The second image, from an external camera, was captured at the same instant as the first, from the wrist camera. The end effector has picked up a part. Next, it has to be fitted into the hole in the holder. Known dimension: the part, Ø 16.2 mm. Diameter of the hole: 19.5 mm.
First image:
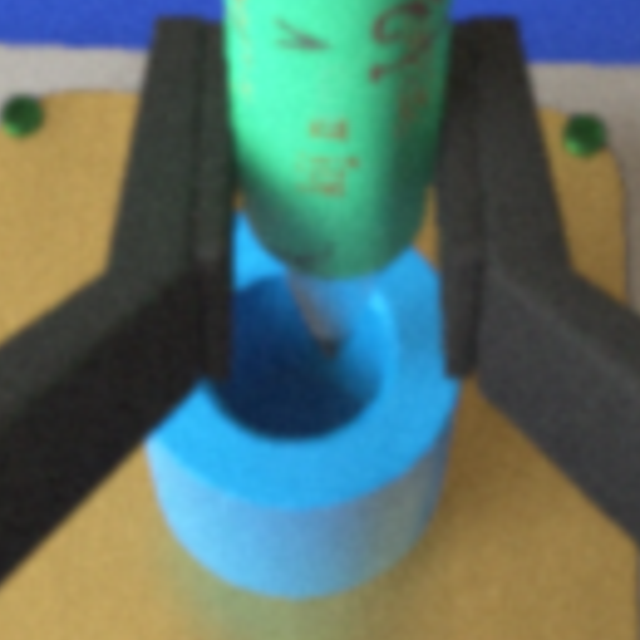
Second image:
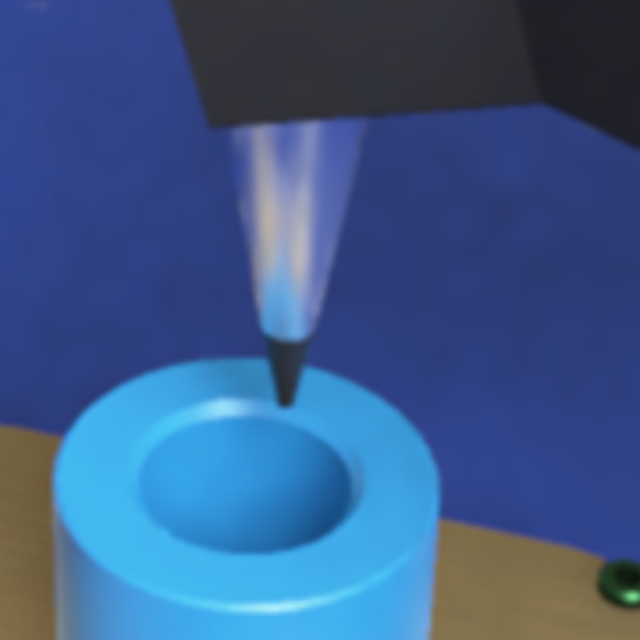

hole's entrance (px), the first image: (296, 349)
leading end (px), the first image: (332, 352)
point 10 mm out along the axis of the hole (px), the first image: (295, 312)
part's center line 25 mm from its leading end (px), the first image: (334, 248)
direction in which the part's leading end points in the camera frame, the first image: [0.00, 0.60, 0.80]
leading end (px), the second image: (285, 403)
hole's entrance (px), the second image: (245, 474)
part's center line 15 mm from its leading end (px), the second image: (290, 267)
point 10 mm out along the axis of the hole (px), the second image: (247, 387)
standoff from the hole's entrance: 6 mm
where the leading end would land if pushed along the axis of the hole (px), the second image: (283, 454)
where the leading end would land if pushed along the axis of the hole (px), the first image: (331, 373)
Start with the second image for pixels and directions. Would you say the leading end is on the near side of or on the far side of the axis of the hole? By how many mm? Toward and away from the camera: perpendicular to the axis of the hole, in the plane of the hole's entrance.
3 mm to the far side
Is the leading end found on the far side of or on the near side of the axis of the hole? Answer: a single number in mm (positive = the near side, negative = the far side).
-3
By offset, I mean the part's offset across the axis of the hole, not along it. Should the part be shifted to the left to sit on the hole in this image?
Yes
